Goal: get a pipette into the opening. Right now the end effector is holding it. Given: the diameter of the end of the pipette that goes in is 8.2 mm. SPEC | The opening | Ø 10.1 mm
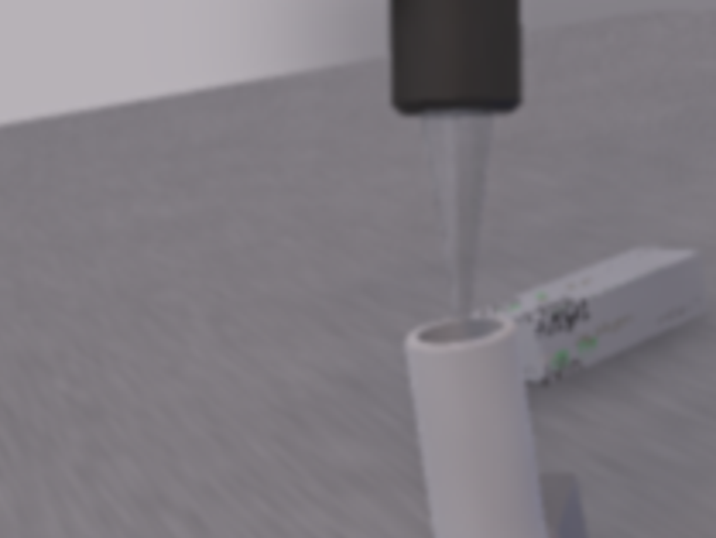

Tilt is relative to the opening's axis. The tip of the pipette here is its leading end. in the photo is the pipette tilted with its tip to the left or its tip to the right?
left

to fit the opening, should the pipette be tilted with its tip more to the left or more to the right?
right

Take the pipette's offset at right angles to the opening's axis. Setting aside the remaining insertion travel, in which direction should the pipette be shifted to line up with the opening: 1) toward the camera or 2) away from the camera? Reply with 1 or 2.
2

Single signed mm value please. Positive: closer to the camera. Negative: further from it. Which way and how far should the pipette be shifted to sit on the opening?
-4.7

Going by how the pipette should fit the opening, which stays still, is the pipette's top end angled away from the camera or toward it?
The top end is angled 11 degrees away from the camera.

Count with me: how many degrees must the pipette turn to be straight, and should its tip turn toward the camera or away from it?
11 degrees, away from the camera.

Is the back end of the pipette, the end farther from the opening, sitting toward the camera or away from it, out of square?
Away from it
